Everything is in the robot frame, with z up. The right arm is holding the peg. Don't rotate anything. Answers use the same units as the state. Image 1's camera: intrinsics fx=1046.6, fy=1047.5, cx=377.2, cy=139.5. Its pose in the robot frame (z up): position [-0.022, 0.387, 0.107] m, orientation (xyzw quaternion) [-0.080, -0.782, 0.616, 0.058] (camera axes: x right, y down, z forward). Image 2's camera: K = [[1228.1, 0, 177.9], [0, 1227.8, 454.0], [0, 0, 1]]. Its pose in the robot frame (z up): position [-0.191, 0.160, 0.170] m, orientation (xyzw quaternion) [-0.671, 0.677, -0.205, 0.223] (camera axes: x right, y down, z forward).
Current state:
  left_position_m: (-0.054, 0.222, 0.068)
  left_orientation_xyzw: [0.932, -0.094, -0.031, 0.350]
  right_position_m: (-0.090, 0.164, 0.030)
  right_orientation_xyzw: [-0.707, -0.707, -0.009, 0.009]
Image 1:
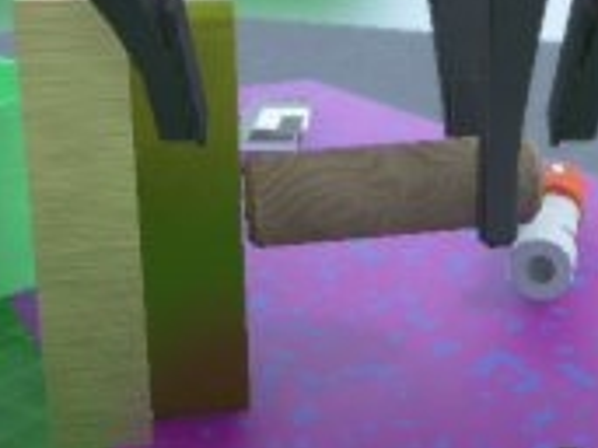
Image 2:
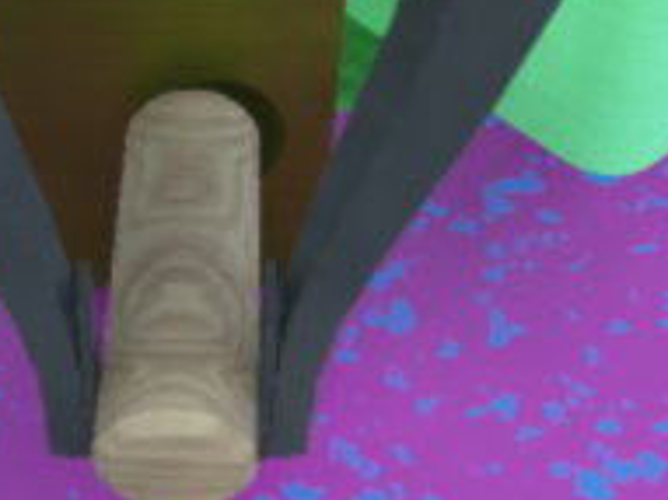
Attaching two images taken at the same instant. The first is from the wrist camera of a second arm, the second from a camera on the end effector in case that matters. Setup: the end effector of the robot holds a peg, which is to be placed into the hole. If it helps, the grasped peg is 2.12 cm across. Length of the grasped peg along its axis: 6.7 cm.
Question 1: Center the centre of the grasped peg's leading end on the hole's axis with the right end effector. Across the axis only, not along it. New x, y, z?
(-0.090, 0.161, 0.028)

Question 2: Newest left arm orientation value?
[0.932, -0.094, -0.031, 0.350]
